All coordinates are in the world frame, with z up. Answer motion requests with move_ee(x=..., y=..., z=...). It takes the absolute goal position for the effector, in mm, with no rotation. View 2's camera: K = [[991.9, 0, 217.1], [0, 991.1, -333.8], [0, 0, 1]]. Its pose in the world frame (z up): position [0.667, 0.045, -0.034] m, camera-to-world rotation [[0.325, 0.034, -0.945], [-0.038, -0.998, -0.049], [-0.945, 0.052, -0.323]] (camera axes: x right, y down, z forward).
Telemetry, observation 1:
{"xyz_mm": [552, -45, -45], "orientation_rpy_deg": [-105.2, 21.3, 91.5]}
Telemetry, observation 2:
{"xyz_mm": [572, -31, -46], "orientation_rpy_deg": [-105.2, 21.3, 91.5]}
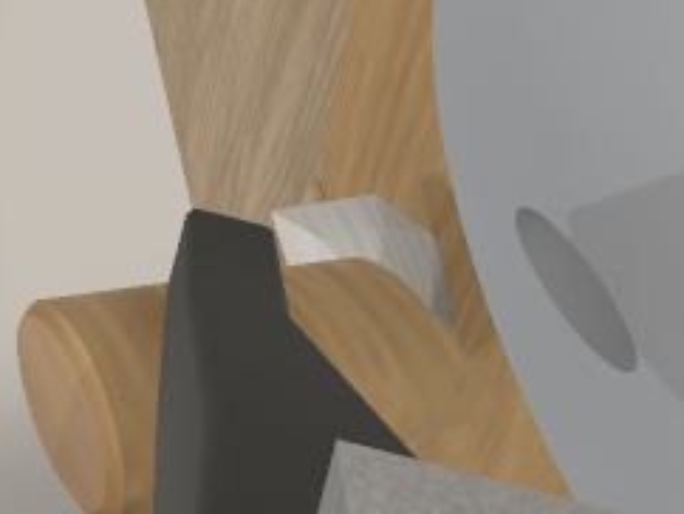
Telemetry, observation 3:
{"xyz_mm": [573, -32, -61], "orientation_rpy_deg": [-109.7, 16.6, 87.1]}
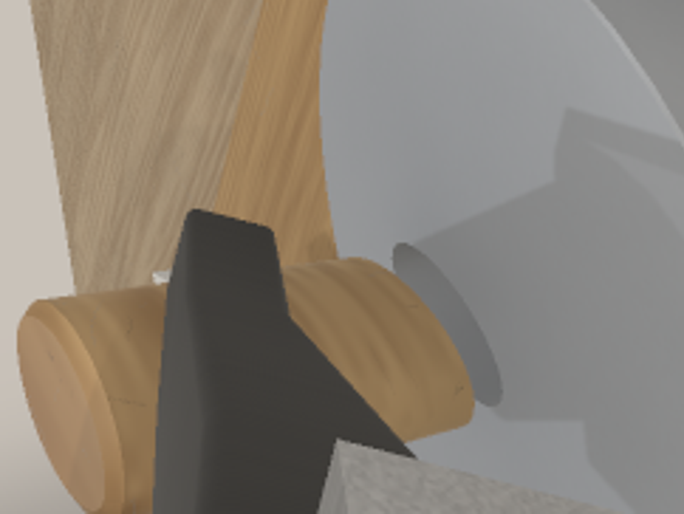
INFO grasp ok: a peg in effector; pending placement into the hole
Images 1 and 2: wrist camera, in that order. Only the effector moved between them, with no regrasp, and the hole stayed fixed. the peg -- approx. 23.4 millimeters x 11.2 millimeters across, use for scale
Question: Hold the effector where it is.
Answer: move_ee(x=573, y=-32, z=-61)
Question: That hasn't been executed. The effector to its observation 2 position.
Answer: move_ee(x=572, y=-31, z=-46)
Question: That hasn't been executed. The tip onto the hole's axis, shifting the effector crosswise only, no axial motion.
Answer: move_ee(x=573, y=-31, z=-61)
